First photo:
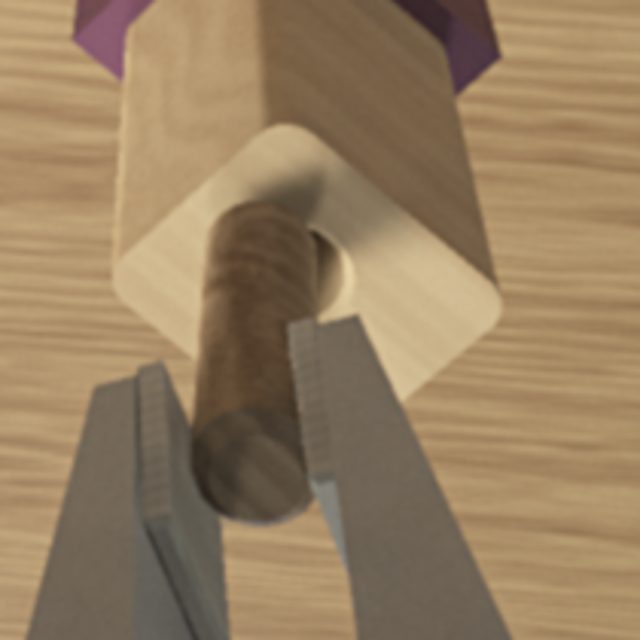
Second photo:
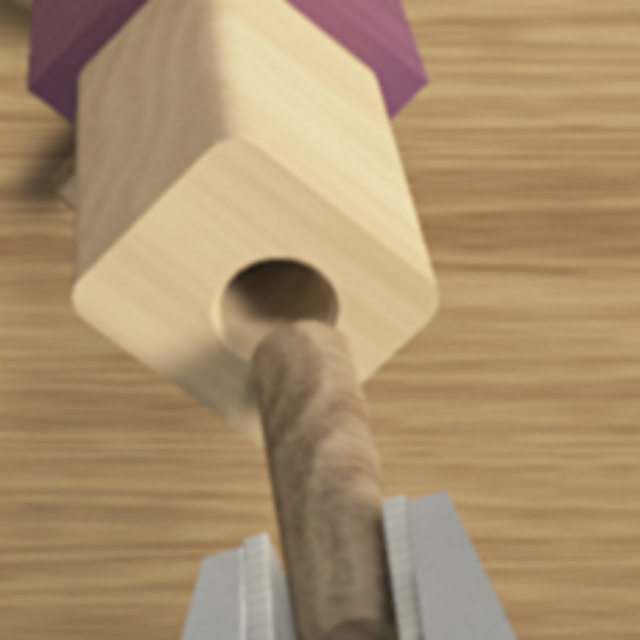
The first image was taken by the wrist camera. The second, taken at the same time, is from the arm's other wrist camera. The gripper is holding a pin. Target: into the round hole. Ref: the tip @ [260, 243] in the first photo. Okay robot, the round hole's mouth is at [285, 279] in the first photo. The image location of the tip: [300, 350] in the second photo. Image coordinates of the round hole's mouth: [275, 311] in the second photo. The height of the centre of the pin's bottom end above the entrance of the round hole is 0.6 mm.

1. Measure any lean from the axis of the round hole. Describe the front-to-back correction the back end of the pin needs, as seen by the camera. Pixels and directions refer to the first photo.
Leaning away from the camera
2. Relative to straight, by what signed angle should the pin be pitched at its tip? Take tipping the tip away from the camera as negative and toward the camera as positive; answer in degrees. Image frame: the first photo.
+7°
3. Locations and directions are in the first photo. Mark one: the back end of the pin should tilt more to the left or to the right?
right
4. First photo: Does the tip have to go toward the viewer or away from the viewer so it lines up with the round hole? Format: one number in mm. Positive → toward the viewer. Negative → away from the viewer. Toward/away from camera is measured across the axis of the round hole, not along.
-4
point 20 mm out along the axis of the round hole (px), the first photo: [296, 436]
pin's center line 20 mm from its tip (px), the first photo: [258, 373]
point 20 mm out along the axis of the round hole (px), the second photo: [296, 452]
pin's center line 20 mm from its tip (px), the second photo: [333, 515]
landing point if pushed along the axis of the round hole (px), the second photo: [299, 346]
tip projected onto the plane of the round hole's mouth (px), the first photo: [260, 239]
